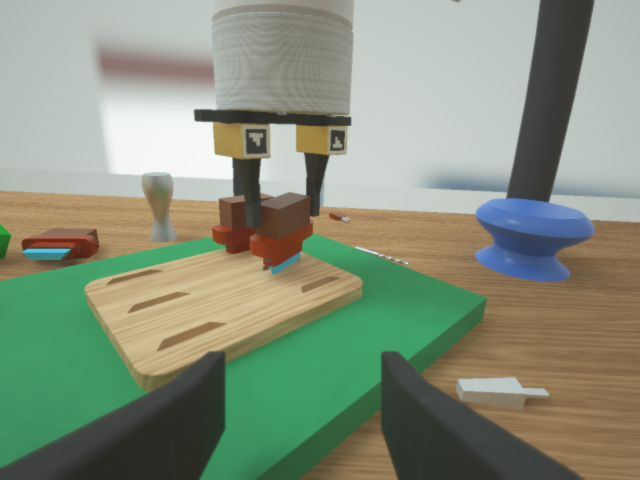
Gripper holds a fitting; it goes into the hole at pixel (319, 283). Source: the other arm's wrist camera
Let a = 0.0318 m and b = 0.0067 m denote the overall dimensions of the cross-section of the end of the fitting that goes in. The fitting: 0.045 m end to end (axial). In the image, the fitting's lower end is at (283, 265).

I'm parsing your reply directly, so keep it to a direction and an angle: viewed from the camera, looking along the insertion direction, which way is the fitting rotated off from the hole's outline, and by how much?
counterclockwise 17°
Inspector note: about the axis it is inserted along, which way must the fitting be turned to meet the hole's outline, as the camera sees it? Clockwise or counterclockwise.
clockwise
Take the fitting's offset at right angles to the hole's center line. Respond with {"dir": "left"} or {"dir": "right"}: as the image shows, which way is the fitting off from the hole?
{"dir": "left"}
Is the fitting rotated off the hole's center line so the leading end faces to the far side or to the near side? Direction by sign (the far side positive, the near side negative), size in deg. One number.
+3
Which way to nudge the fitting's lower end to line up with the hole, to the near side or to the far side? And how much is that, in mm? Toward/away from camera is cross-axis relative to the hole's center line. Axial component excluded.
23.8 mm to the near side
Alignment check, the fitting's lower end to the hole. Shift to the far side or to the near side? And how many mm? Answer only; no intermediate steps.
23.8 mm to the near side
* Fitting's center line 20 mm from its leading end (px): (283, 237)
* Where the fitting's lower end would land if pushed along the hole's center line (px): (283, 266)
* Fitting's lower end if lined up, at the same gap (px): (319, 281)
